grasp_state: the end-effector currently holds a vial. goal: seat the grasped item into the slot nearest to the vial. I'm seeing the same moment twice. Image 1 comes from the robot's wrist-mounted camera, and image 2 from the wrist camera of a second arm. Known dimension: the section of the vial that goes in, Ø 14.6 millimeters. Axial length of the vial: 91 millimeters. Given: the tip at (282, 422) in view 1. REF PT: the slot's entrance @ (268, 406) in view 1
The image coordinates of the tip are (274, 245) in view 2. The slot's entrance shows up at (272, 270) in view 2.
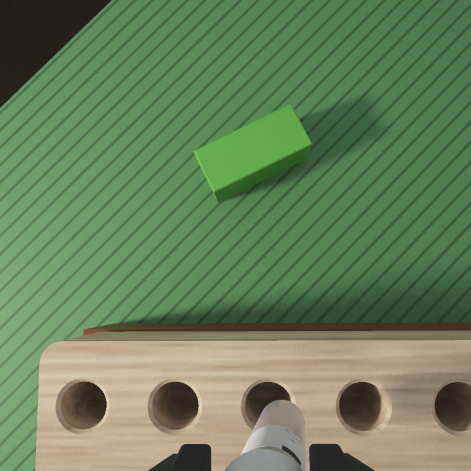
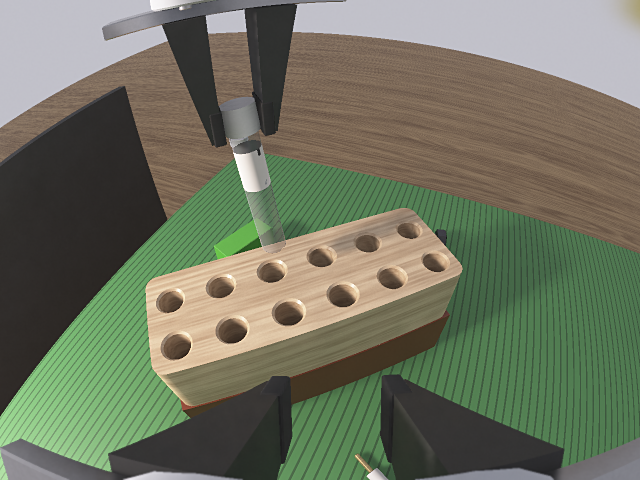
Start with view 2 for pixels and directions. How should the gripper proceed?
Tilt the vial's back end 6° right and 3° closer to the camera, pivoting on its tip. Move the vial 4.0 mm left. Then guide it straight in.
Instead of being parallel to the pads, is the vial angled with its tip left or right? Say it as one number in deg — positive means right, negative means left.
5
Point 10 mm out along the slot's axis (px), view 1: (269, 413)
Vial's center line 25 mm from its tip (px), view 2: (265, 213)
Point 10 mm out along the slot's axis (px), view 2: (270, 260)
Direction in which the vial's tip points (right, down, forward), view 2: [0.12, 0.73, 0.67]
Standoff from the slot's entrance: 21.8 mm
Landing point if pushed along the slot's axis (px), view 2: (278, 269)
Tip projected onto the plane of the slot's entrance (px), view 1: (279, 407)
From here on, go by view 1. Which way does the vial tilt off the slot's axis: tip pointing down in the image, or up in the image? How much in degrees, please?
3° down
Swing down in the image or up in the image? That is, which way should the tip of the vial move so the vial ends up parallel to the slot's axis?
Up
